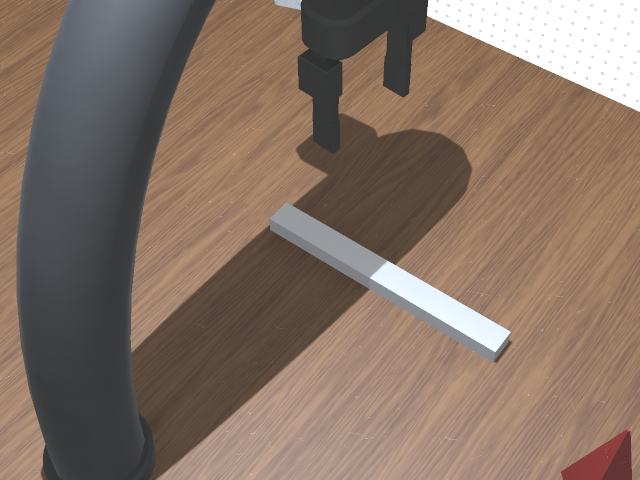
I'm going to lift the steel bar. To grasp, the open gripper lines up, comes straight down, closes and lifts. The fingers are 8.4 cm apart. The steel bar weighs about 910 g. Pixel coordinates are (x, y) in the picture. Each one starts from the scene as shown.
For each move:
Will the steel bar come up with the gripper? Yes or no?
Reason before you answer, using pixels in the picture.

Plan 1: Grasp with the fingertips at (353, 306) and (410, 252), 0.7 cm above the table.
Way in: clear.
The fingers overlap it by 1.0 cm from their tips.
Width at the pads: 2.8 cm
Once gripped, the pads press on it about 5° from head-on.
Weight: about 910 g
Center of mass: (383, 277), 0.1 cm horizontally from the middle of where it's gripped
The pads can hold that.
Answer: Yes

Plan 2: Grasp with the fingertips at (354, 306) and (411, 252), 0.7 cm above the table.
Way in: clear.
The fingers overlap it by 1.0 cm from their tips.
Width at the pads: 2.8 cm
Once gripped, the pads press on it about 5° from head-on.
Weight: about 910 g
Center of mass: (383, 277), 0.1 cm horizontally from the middle of where it's gripped
The pads can hold that.
Answer: Yes
